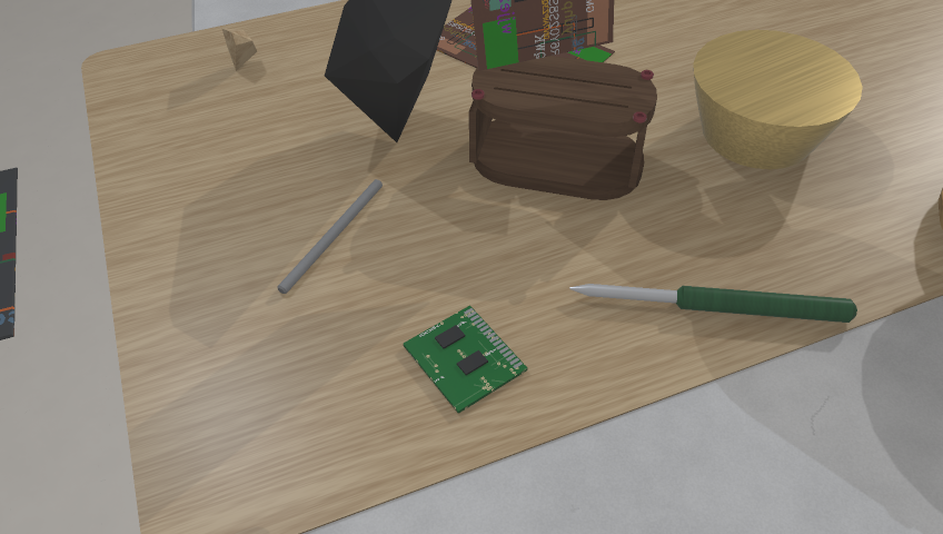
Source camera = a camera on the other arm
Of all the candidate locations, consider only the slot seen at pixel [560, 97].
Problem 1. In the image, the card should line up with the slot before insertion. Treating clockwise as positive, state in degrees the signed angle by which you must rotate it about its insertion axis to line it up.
+27°
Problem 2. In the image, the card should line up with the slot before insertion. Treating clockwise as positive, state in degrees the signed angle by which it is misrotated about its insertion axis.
-27°
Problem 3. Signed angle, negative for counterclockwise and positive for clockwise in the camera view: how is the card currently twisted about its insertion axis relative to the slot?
-27°
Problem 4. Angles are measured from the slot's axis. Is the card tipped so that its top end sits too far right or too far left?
left
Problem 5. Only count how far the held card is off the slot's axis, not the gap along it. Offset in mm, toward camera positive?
-2.3 mm
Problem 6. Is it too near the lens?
No
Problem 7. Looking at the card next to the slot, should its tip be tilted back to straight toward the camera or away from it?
Its tip should be tilted back away from the camera.
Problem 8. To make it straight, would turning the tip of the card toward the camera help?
No
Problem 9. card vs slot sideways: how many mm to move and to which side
6.7 mm, right
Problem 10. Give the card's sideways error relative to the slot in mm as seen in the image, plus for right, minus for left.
-6.7 mm
